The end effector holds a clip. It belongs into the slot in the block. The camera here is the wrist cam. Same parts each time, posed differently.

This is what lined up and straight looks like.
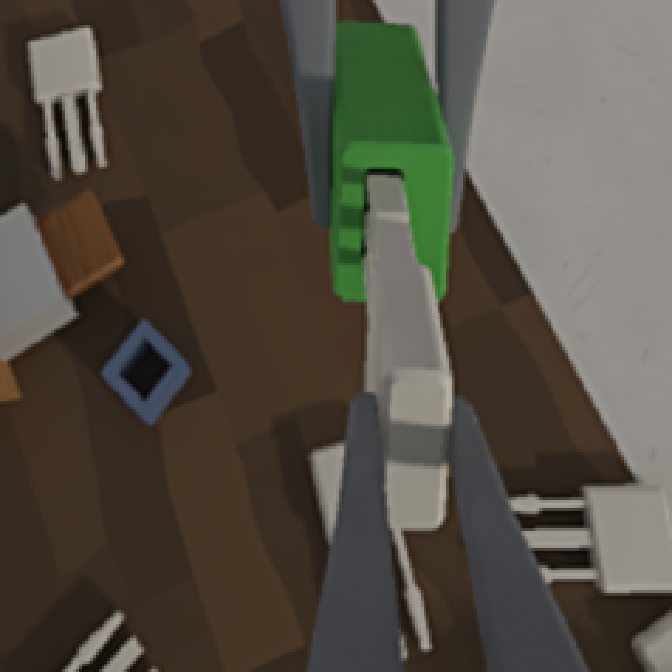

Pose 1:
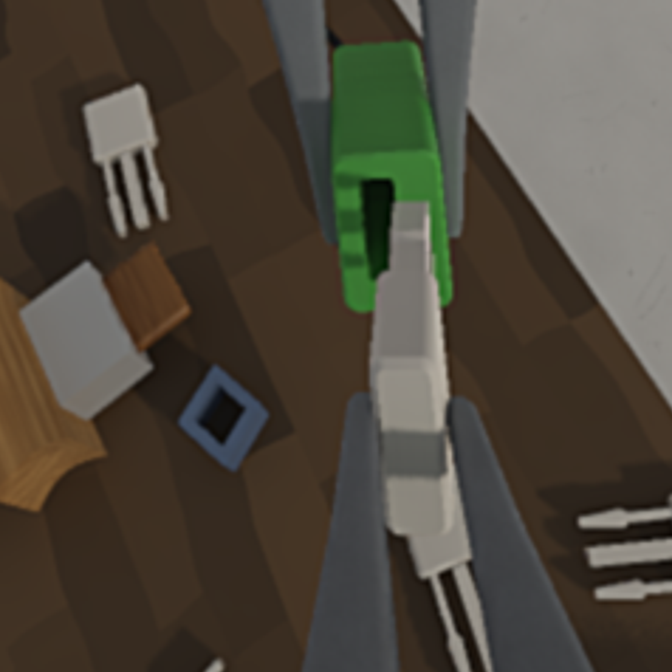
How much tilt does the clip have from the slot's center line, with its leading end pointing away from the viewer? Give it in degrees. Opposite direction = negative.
5

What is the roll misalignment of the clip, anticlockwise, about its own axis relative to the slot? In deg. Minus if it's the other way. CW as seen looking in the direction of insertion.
0

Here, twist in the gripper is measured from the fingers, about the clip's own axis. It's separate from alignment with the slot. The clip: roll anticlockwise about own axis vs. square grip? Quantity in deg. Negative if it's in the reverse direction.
8

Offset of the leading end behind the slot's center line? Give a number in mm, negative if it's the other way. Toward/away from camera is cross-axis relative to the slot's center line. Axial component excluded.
-0.8
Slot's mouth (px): (380, 229)

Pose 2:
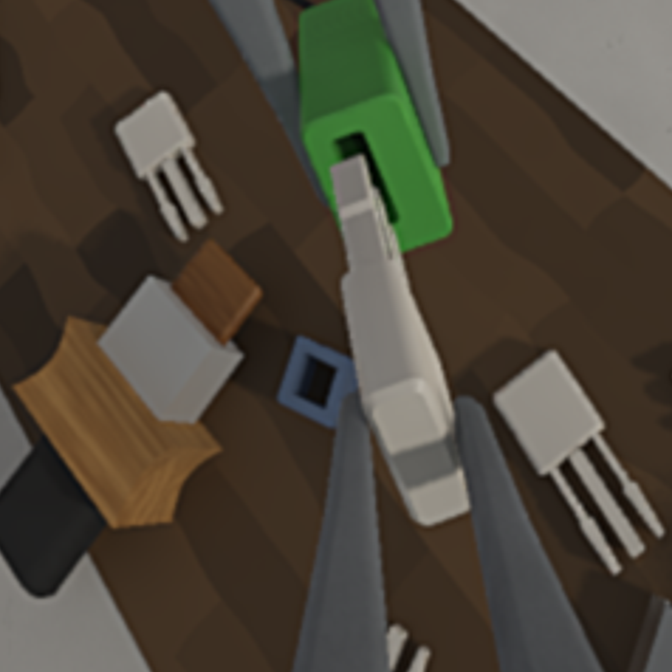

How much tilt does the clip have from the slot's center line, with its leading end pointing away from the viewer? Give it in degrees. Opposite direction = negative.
-6

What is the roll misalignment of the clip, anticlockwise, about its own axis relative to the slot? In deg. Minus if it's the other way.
-1

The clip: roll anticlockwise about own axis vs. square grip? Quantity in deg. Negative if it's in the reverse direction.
23

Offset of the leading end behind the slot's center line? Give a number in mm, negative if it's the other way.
-2.8
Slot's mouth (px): (365, 181)
